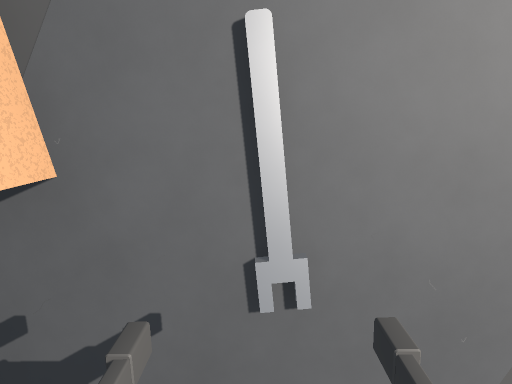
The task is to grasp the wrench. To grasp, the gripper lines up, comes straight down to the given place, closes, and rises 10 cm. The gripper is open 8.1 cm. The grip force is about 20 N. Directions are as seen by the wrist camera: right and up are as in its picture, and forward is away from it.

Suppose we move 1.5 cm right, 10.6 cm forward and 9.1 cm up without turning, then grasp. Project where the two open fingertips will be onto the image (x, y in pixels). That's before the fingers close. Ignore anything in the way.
(221, 136) and (340, 134)

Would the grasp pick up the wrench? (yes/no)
yes

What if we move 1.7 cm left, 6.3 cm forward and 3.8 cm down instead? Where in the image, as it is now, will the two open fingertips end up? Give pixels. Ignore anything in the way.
(155, 356) and (301, 354)
